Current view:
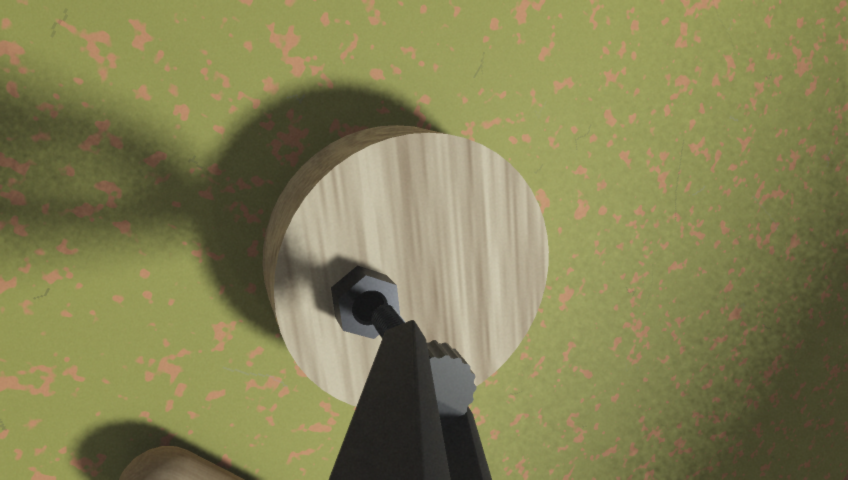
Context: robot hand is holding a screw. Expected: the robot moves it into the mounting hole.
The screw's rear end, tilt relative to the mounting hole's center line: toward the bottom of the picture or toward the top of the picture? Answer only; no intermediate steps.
Down
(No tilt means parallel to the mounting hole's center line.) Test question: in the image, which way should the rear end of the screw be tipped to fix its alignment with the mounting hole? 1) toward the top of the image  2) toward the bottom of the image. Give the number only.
1
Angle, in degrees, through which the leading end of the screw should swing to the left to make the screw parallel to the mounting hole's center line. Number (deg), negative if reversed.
1
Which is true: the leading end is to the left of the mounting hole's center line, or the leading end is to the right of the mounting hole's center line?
Right
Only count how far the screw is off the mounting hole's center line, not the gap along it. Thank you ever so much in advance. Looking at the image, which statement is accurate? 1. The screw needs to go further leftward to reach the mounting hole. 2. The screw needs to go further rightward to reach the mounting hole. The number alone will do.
1
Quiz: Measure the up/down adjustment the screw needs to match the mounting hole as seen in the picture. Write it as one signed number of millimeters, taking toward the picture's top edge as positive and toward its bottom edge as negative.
+2.2 mm
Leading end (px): (384, 316)
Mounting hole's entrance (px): (370, 307)
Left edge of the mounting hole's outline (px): (354, 310)
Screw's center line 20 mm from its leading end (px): (406, 348)
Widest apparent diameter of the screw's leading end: 27 px
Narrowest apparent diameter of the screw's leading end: 23 px
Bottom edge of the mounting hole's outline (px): (370, 322)
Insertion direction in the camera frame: [-0.36, -0.26, 0.90]
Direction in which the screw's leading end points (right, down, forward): [-0.35, -0.29, 0.89]
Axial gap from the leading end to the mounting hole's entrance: 2.5 mm
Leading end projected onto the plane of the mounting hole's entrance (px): (381, 313)
